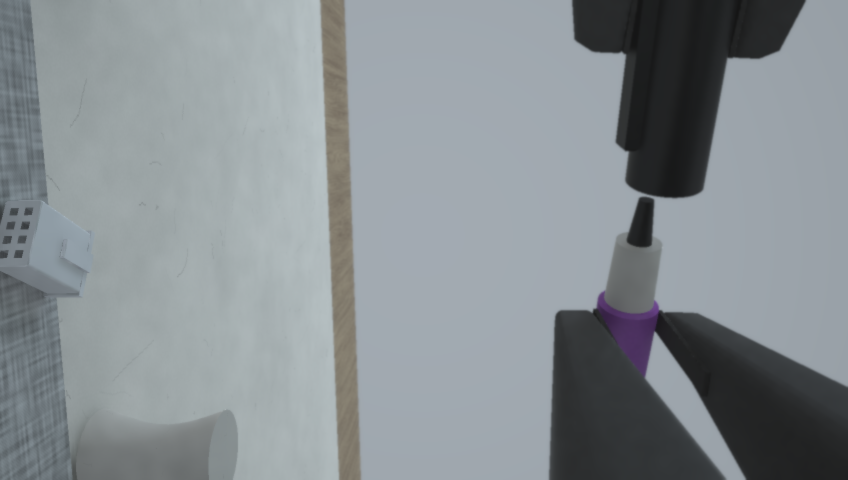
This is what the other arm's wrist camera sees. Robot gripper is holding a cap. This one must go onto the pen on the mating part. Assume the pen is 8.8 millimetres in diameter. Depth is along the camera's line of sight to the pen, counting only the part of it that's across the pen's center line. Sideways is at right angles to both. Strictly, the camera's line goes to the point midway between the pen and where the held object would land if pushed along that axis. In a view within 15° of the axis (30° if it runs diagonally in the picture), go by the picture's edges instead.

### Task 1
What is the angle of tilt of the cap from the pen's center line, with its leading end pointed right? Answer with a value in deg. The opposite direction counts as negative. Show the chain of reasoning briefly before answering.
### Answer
Leading end at x=663, y=184
20 mm back along its center line: x=682, y=65
If it were straight, that would be at x=685, y=65
The difference has a component of 3.9 px left
At about 6.77 px/mm, that's 3.9 / 6.77 = 0.6 mm
Its tail end leans asin(0.6 / 20) = 2° that way, so its leading end points right
Answer: +2

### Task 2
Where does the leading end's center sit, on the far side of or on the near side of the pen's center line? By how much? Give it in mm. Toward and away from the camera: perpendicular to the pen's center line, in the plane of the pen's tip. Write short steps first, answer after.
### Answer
Leading end at x=663, y=184, pen at x=646, y=199
Gap along the axis ≈ 2.7 mm
Pushed straight on, it lands at x=660, y=199
Its miss has a component of 2.1 px to the far side
Scale that way ≈ 2.2 px/mm
Offset = 2.1 / 2.2 = 1.0 mm
Answer: 1.0 mm to the far side

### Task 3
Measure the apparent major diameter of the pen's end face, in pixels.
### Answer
16

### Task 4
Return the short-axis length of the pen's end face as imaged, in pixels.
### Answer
6

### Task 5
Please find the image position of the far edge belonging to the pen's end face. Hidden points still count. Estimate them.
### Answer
x=647, y=196

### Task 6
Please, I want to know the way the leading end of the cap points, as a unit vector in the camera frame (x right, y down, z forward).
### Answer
[0.01, 0.90, 0.43]

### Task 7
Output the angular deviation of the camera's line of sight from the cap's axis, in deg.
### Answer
70

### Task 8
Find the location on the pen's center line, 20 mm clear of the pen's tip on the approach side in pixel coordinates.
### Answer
x=667, y=83
